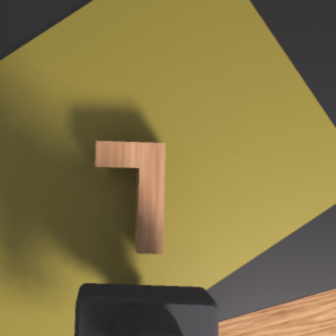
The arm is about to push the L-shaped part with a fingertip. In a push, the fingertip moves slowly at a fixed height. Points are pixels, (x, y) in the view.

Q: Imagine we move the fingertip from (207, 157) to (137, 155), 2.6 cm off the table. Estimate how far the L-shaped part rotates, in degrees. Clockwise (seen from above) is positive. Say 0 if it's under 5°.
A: -31
